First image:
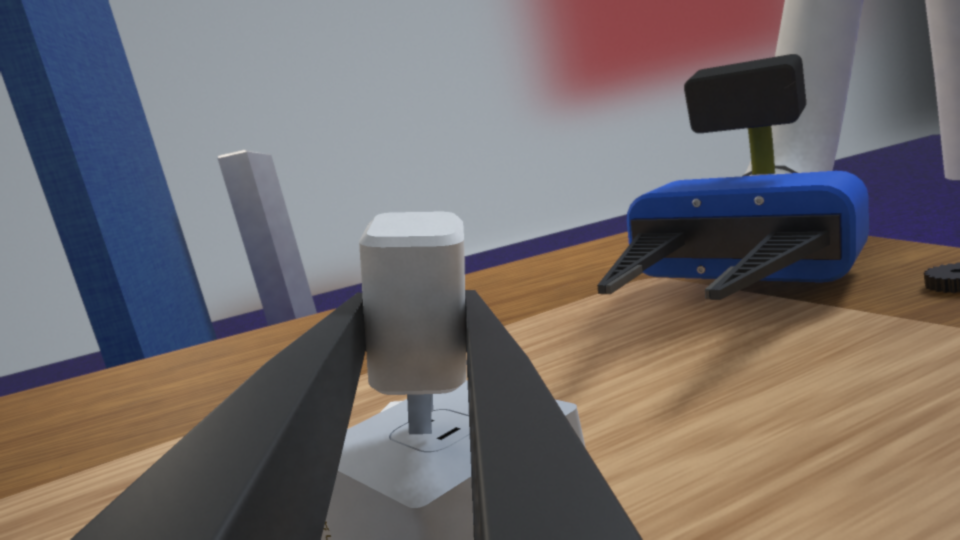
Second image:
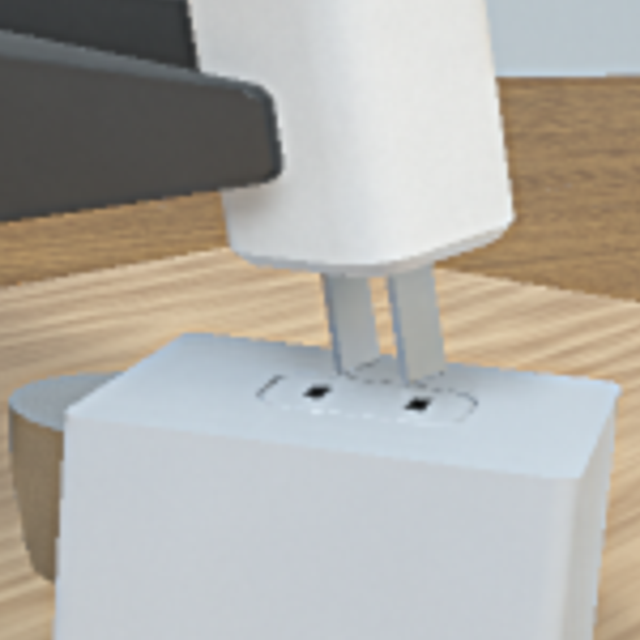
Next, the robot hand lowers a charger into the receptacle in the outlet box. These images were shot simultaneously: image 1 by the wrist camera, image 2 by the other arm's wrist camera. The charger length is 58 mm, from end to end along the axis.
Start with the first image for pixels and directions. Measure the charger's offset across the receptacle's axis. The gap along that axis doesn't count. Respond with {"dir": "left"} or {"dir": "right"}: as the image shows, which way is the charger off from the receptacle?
{"dir": "left"}
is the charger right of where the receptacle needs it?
no
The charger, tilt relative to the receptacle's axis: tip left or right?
Left
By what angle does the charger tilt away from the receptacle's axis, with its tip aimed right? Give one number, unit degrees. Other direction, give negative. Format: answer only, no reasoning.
-11
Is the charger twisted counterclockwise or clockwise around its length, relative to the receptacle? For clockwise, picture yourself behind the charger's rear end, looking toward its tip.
Clockwise
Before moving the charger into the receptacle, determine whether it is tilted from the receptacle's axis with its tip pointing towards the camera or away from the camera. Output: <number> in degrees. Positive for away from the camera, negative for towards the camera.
8
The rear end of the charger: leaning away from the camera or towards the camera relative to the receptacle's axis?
Towards
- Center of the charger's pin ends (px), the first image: (421, 421)
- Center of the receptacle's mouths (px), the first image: (435, 429)
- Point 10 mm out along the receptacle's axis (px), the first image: (427, 396)
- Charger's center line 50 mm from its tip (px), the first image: (414, 252)
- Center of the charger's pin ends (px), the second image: (391, 373)
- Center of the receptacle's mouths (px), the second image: (367, 398)
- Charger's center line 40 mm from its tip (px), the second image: (343, 54)
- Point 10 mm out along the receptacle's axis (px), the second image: (374, 319)
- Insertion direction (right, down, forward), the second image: [-0.08, 0.97, 0.23]
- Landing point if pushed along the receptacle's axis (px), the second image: (389, 396)
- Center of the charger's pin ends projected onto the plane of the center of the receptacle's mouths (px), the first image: (424, 431)
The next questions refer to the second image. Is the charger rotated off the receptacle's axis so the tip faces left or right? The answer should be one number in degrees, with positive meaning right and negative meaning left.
13
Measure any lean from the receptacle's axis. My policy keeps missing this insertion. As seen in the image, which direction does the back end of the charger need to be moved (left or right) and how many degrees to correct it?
Right, 13 degrees
